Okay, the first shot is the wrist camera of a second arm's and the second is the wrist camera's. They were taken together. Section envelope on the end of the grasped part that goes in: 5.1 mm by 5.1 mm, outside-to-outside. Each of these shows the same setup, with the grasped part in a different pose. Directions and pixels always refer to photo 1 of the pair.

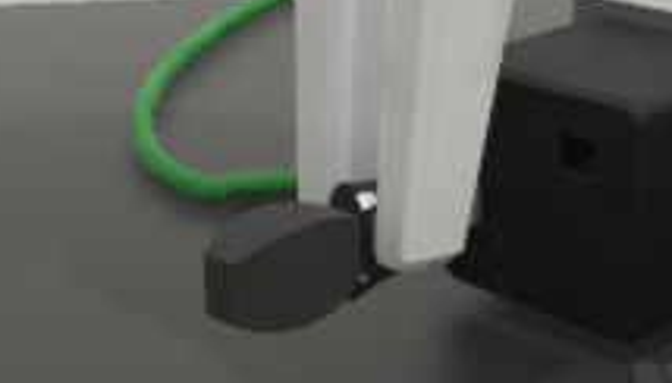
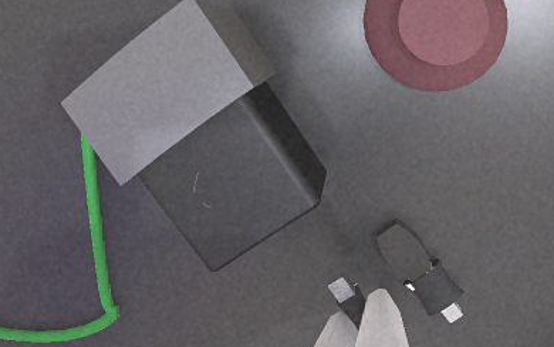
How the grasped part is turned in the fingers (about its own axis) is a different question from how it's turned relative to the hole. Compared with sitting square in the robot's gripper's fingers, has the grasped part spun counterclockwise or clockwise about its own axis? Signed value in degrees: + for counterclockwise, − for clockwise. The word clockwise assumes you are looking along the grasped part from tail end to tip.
0

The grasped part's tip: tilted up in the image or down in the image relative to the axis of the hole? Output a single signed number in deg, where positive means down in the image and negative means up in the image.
0
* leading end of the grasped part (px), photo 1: (465, 197)
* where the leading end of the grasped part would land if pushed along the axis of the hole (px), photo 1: (576, 157)
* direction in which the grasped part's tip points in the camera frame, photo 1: [0.72, -0.22, 0.66]

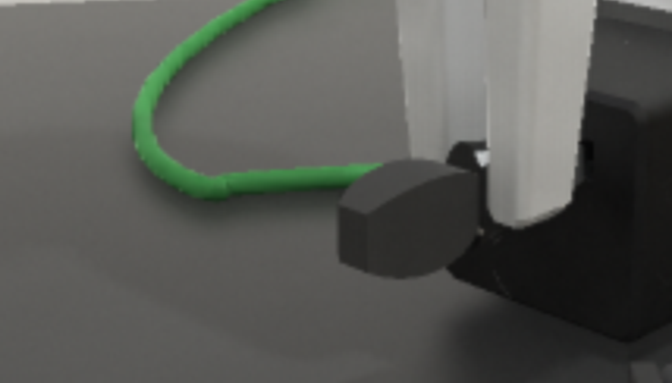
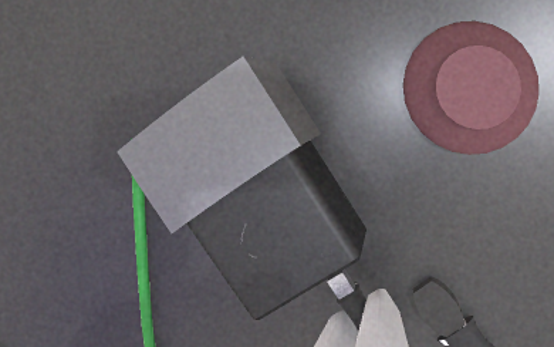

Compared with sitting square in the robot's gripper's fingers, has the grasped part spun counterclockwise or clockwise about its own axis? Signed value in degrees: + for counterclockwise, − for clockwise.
0

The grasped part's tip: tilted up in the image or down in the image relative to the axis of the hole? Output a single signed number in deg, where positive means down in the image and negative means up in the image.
0
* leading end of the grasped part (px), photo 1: (568, 159)
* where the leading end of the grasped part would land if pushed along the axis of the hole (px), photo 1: (576, 156)
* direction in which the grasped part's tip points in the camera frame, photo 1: [0.72, -0.21, 0.66]
